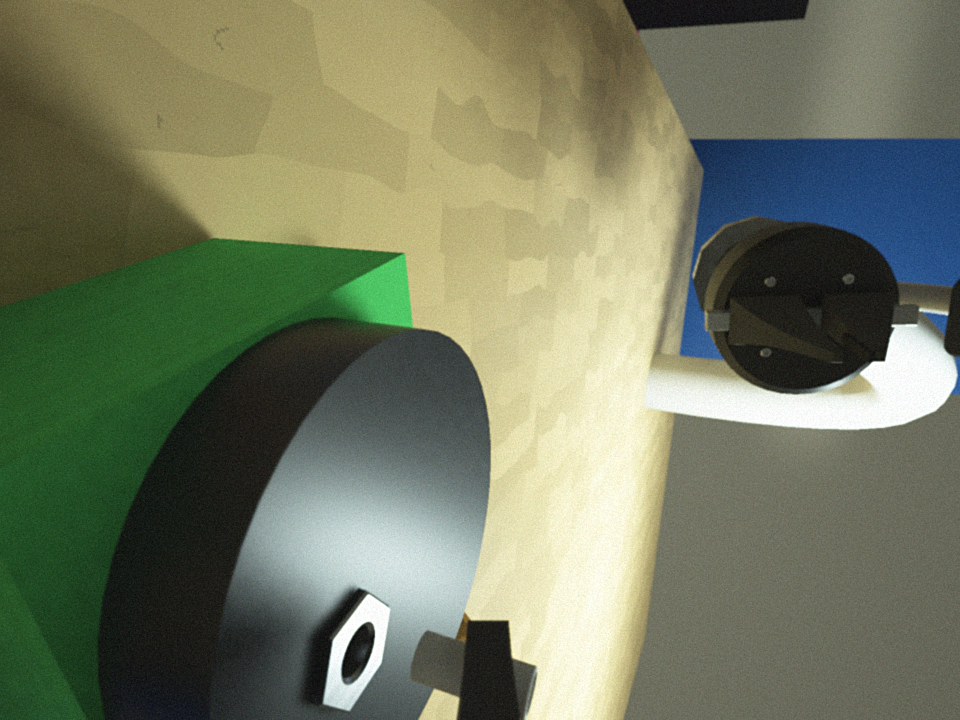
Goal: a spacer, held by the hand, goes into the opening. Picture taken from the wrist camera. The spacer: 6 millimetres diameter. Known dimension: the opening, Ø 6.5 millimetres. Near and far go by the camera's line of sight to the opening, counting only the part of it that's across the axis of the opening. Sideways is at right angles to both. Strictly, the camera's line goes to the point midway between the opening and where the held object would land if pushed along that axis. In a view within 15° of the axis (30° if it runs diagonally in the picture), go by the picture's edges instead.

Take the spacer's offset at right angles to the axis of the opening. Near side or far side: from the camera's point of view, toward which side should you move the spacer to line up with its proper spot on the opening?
Near side

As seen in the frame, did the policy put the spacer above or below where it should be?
Above

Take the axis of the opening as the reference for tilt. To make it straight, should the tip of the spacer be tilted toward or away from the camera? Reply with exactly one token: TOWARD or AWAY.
AWAY
